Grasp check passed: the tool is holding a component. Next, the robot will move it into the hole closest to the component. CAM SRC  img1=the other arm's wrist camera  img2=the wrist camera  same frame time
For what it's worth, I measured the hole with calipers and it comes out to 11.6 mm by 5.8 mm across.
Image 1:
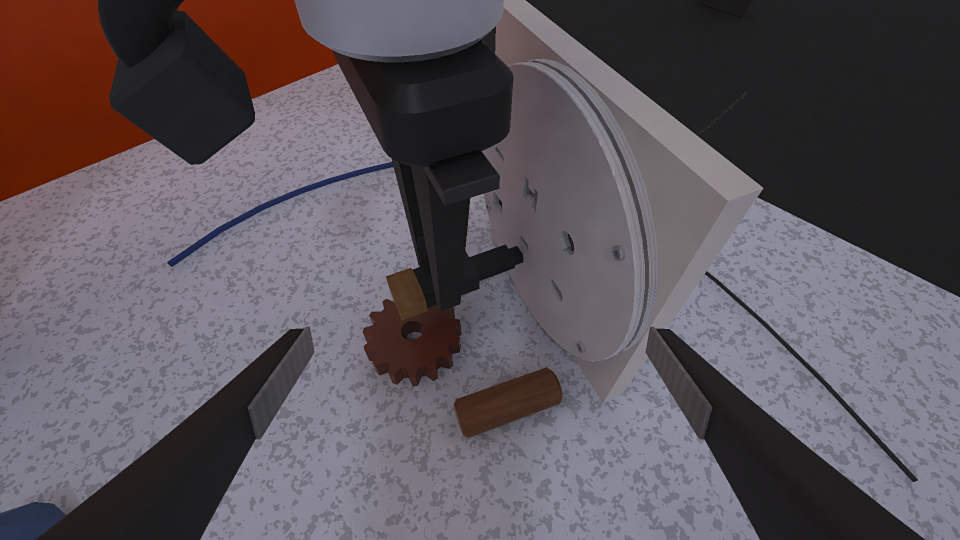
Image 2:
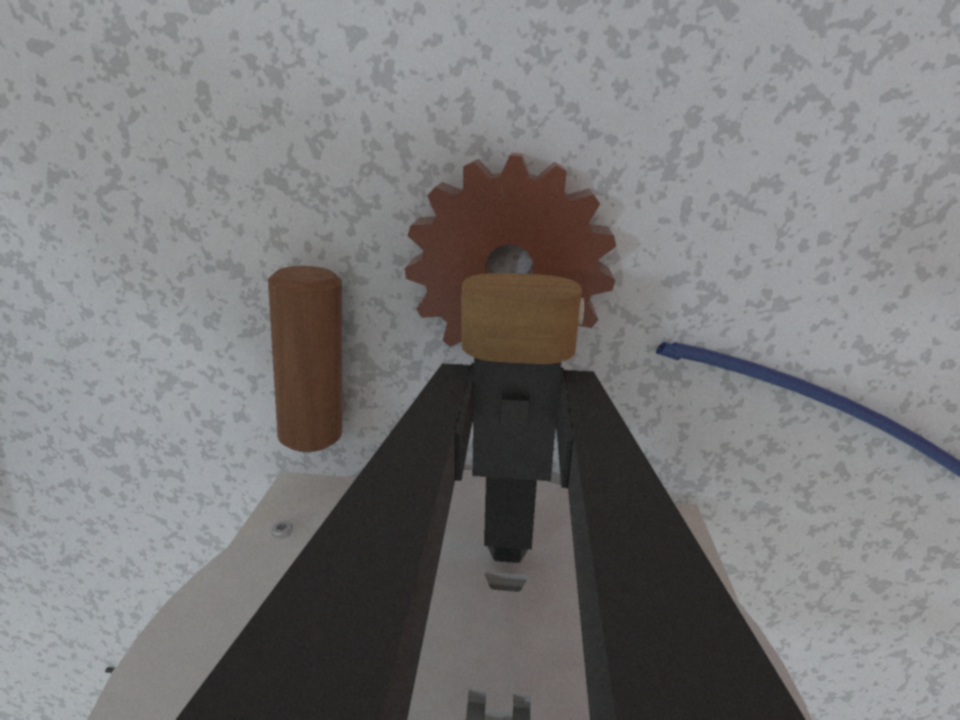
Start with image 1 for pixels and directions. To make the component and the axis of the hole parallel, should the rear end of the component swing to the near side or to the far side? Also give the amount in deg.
Far side, 1 degree
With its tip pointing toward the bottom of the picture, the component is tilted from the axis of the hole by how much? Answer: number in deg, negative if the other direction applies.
-1
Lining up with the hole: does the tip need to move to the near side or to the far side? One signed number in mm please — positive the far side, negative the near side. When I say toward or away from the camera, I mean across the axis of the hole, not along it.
-5.8
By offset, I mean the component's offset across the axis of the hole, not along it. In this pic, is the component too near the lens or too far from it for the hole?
Too far
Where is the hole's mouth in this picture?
(524, 243)
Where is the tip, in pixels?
(519, 252)
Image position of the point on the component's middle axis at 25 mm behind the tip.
(480, 267)
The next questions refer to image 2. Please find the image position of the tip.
(507, 555)
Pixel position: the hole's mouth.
(505, 582)
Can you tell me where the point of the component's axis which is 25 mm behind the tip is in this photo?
(511, 479)
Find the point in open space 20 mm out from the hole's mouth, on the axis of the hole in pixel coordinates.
(510, 521)
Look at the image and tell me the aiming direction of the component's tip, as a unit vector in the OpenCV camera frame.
[-0.02, 0.91, 0.41]
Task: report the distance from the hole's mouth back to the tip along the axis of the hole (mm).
2.3 mm
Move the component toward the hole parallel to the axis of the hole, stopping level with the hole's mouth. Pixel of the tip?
(506, 561)
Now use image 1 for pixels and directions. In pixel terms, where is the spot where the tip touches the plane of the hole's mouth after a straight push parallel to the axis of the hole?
(523, 251)
